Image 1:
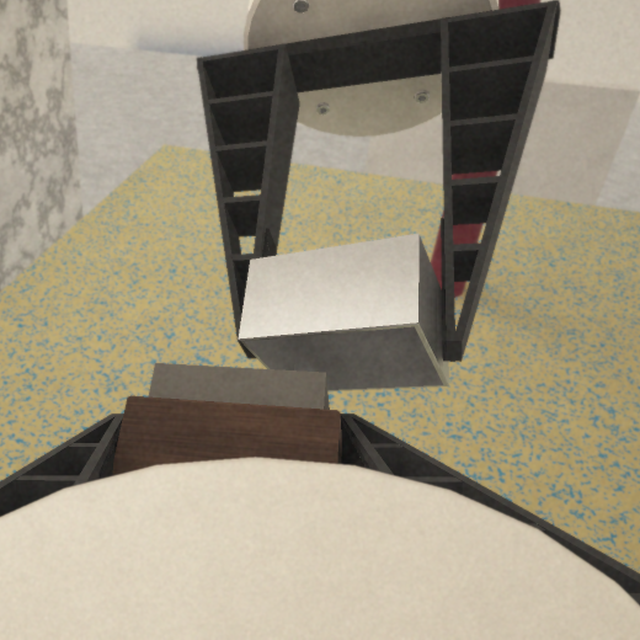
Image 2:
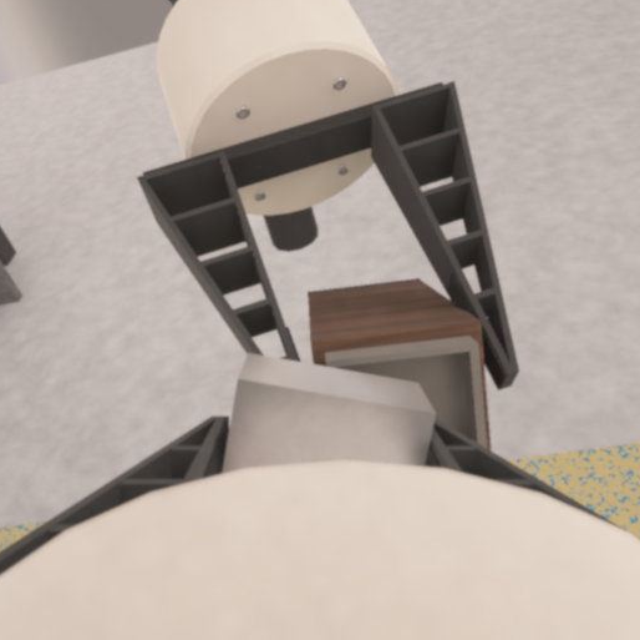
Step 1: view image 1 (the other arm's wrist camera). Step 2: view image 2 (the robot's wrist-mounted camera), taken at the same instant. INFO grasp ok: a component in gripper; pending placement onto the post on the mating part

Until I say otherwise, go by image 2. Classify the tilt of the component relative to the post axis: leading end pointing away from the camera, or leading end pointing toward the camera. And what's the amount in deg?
0 degrees

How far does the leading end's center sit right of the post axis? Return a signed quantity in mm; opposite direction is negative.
-23

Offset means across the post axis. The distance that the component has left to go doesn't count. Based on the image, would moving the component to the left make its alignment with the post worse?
Yes

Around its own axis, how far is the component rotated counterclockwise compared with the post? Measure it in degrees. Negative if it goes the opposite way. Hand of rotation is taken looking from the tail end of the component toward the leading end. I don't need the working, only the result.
-17

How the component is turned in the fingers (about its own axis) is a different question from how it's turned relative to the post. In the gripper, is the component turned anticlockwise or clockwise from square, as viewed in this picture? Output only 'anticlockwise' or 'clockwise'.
clockwise

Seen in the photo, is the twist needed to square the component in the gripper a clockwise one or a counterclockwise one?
It's a counterclockwise twist.
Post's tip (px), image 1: (247, 392)
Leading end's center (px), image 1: (344, 363)
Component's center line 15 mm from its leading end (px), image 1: (348, 310)
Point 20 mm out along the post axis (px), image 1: (256, 321)
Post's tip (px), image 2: (407, 408)
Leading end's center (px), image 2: (321, 431)
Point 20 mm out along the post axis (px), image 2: (421, 435)
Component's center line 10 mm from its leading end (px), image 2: (321, 446)
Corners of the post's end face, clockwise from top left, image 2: (326, 361), (478, 343), (487, 454), (339, 471)
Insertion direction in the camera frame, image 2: [0.02, -0.15, 0.99]
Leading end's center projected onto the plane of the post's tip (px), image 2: (320, 418)
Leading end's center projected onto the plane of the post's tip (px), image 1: (343, 399)

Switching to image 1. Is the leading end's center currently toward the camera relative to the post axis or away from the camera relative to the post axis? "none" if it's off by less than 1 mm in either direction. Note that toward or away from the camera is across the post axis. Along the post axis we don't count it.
Toward

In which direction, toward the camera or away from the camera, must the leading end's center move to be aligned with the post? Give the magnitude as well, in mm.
Away, 3 mm
